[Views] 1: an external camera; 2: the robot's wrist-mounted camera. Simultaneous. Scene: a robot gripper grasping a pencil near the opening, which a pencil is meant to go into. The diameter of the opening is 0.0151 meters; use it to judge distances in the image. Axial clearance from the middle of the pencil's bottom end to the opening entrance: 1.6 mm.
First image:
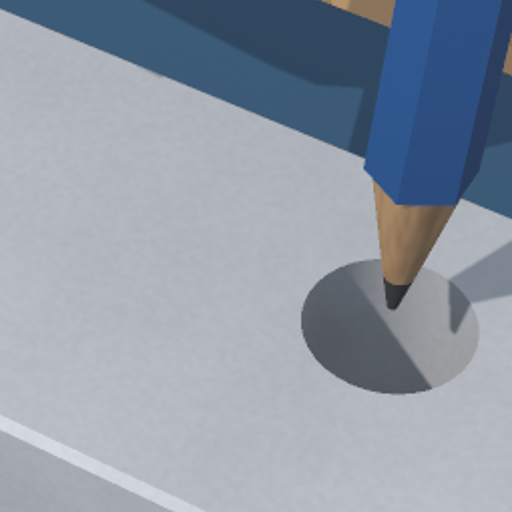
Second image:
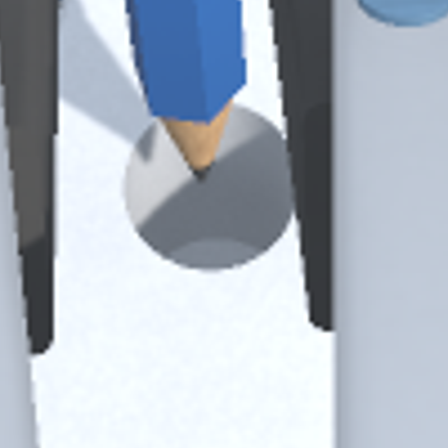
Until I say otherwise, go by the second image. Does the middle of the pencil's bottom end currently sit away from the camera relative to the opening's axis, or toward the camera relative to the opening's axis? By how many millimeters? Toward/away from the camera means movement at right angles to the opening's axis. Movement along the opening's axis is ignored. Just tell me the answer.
0 mm
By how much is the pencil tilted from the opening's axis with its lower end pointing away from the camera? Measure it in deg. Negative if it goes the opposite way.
0
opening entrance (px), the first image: [389, 325]
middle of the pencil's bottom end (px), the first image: [392, 306]
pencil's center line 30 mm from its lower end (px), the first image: [447, 48]
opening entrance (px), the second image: [211, 183]
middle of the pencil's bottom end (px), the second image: [201, 176]
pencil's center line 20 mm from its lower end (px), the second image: [187, 50]
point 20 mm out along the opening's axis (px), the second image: [207, 59]
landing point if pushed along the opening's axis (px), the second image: [202, 185]
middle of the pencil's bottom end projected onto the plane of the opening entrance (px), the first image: [389, 318]
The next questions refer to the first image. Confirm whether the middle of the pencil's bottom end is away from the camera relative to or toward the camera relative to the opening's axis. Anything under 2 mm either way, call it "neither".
neither
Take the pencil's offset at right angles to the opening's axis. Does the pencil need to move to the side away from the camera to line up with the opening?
No
